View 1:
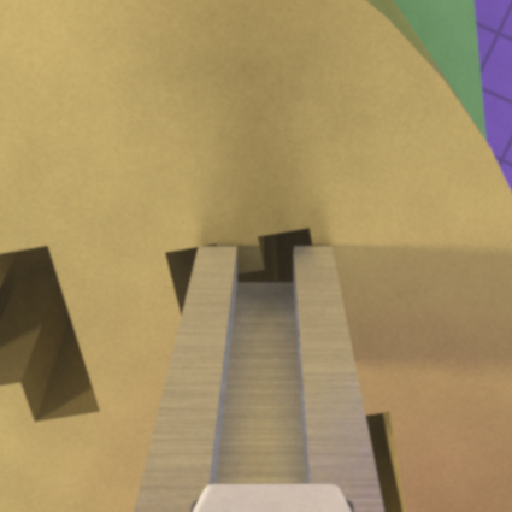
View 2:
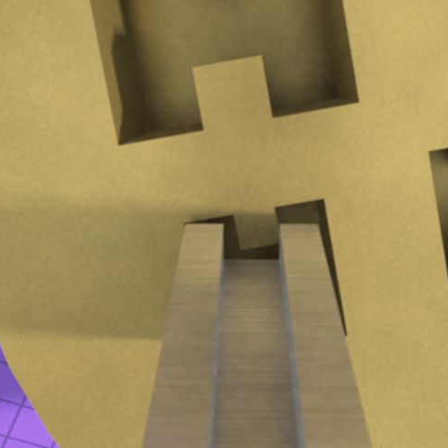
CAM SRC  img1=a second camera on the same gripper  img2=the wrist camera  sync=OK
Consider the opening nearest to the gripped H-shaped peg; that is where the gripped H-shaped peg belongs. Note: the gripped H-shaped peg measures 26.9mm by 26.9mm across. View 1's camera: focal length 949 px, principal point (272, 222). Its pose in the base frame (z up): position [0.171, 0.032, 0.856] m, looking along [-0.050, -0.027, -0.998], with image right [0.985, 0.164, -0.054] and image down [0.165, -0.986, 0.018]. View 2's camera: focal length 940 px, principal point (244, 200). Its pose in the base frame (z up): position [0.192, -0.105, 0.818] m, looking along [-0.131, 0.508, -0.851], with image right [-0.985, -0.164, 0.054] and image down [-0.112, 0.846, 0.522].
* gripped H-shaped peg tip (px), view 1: (265, 308)
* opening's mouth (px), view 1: (250, 302)
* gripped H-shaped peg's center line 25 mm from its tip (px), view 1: (264, 359)
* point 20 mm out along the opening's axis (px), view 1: (250, 355)
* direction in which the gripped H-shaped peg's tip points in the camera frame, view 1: [0.00, -0.28, 0.96]
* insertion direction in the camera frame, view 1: [-0.02, -0.43, 0.90]
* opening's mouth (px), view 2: (266, 279)
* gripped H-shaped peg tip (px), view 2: (251, 285)
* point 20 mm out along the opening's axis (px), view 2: (266, 301)
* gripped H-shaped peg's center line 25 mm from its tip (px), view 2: (252, 336)
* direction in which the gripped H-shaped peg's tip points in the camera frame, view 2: [0.00, -0.28, 0.96]
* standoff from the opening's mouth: 3.5 mm
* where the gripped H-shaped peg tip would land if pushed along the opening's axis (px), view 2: (251, 282)
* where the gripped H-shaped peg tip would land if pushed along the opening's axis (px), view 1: (265, 300)
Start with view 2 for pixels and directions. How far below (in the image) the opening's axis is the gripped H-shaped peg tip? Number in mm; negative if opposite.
0.6
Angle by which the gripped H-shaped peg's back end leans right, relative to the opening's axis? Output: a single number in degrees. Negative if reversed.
1
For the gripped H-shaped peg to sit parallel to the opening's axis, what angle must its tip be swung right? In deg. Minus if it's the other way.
1
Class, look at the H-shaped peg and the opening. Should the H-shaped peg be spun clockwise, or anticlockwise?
anticlockwise
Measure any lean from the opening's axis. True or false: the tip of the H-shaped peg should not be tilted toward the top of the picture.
True
